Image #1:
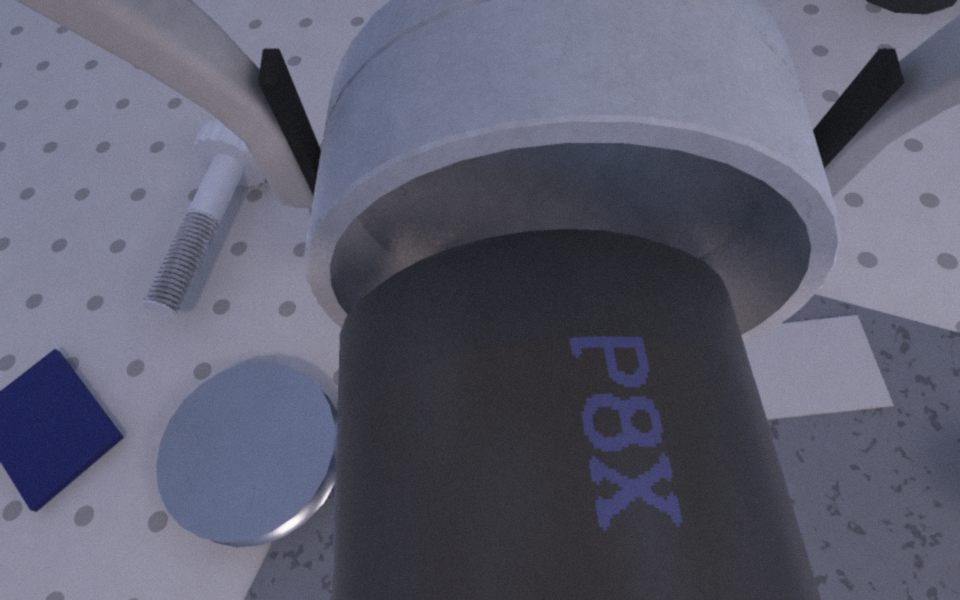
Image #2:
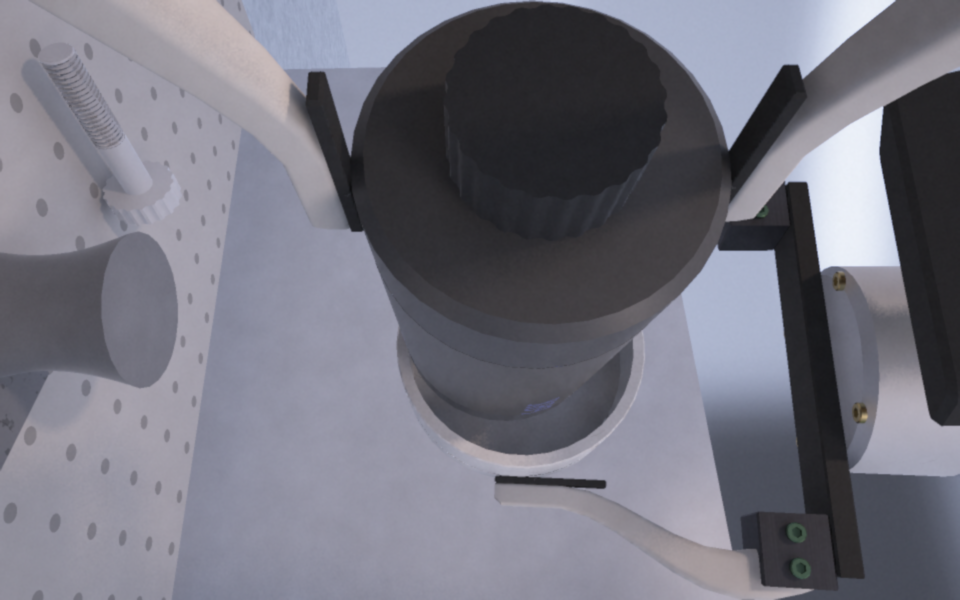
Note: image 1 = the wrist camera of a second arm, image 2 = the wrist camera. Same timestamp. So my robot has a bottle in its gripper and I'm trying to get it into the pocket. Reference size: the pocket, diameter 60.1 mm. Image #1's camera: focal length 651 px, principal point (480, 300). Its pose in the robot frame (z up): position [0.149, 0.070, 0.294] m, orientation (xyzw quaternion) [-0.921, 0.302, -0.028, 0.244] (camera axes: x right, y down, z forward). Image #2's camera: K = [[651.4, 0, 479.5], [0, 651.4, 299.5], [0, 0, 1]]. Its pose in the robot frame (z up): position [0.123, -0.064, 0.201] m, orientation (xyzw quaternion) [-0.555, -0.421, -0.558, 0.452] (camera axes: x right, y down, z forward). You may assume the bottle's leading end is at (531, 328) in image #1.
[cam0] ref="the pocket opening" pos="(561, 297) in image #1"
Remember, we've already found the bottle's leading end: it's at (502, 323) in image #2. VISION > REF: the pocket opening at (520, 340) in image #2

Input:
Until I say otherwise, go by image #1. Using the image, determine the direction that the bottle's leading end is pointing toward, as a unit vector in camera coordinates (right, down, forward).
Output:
[-0.08, -0.87, 0.48]

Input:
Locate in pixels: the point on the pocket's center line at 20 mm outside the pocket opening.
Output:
(569, 447)

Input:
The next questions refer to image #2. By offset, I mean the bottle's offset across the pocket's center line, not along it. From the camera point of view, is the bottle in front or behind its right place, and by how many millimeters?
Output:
Behind, 3 mm

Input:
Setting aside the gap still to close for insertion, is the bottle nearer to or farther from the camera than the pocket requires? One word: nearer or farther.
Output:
farther

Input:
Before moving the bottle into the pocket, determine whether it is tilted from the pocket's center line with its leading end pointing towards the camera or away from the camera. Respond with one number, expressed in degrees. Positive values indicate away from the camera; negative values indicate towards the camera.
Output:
5

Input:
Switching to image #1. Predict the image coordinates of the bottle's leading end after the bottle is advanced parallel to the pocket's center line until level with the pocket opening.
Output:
(530, 314)

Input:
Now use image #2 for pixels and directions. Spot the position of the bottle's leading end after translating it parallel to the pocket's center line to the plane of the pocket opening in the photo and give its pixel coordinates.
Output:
(502, 326)

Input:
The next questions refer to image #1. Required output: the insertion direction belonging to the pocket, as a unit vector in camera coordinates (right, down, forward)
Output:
[0.01, -0.88, 0.47]

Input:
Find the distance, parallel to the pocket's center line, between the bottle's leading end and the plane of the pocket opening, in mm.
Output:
2 mm

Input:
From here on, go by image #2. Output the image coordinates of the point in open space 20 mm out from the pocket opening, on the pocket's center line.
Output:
(527, 314)

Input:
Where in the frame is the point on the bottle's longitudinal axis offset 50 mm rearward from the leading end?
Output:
(518, 258)

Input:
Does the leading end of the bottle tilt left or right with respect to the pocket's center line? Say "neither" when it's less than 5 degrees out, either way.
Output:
neither

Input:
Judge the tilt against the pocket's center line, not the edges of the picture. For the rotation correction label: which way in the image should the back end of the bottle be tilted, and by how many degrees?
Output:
Left, 2°

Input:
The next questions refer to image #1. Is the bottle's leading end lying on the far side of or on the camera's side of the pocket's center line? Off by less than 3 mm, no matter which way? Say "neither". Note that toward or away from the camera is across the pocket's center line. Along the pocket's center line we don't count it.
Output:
far side

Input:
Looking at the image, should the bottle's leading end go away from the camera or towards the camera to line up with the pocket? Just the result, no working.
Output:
towards

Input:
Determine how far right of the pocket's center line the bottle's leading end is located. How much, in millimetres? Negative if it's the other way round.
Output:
-4

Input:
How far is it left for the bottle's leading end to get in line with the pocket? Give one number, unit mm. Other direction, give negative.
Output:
-4
